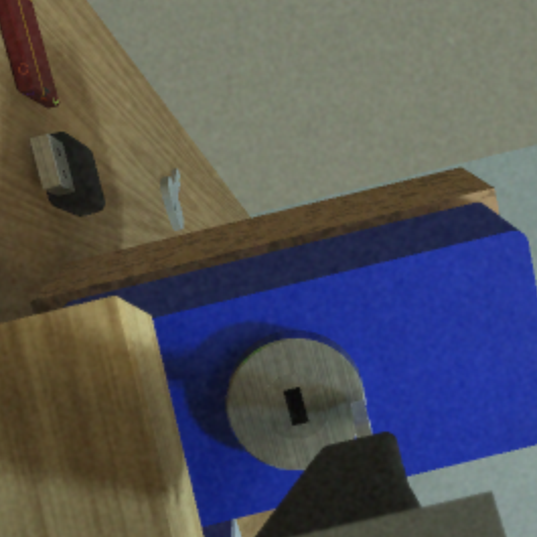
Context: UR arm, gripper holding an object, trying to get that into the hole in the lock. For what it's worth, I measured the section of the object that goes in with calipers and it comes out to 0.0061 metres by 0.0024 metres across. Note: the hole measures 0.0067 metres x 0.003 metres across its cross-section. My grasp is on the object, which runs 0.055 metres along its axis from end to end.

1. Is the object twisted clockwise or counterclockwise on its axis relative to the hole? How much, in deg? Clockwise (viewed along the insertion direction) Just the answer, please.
1° counterclockwise
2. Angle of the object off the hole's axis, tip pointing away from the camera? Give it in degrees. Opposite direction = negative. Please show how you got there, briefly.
If it were straight, the object would be seen about 19° from end-on
It's seen about 26° from end-on
Its tail end leans 26 - 19 = 7° away from the camera, so its tip points towards the camera
Answer: -7
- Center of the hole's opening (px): [296, 406]
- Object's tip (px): [358, 405]
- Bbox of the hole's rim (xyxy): [282, 386, 309, 426]
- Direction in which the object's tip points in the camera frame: [-0.11, -0.42, 0.90]
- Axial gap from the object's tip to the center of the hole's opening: 2.5 mm
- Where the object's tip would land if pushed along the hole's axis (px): [357, 401]
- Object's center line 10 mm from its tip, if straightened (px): [362, 425]
